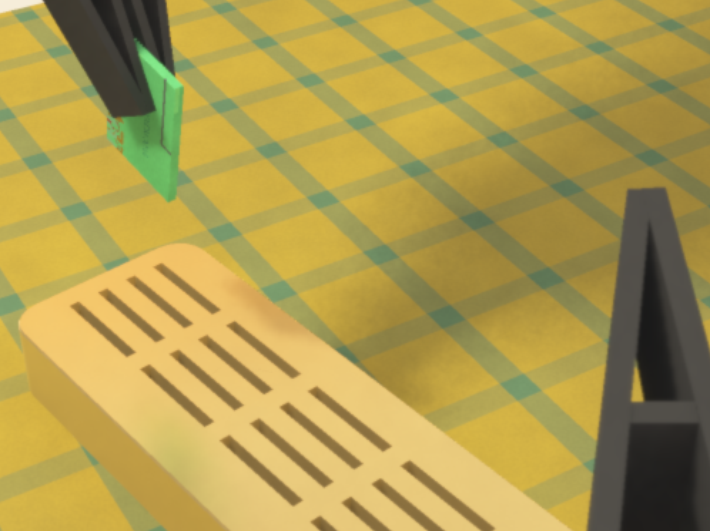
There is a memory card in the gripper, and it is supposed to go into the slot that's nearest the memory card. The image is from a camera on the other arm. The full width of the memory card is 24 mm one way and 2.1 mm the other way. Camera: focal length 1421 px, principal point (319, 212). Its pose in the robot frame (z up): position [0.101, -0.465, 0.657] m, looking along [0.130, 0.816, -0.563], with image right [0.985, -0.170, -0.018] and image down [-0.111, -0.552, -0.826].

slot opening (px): (158, 301)
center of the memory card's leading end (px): (140, 168)
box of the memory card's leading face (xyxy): [106, 135, 176, 203]
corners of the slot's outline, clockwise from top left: (125, 279), (134, 275), (193, 323), (184, 328)
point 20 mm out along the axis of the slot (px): (151, 231)
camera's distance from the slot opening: 33.5 cm
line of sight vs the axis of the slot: 53°
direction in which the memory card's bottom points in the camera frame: [-0.12, 0.71, 0.70]
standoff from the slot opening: 37.3 mm
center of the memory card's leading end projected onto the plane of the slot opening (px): (155, 303)
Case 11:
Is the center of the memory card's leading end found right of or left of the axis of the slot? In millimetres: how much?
left, 1.0 mm
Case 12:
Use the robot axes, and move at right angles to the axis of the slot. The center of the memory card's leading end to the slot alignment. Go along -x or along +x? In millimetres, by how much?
+x, 1.0 mm
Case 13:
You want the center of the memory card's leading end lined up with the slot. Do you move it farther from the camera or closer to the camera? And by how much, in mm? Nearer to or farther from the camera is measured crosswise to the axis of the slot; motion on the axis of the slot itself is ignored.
farther, 0.7 mm
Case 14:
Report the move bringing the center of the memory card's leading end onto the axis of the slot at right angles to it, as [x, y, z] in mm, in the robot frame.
[1.0, 0.7, 0.0]
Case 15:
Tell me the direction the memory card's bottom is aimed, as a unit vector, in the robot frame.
[-0.11, 0.20, -0.97]
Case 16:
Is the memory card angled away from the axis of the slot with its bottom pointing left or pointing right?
left
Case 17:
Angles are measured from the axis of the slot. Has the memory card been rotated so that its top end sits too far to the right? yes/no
yes
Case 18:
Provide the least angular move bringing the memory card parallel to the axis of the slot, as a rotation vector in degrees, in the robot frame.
[-12, -6, 0]
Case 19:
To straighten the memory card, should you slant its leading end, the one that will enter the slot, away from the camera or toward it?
toward
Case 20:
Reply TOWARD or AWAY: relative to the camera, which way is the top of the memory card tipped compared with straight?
TOWARD
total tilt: 13°
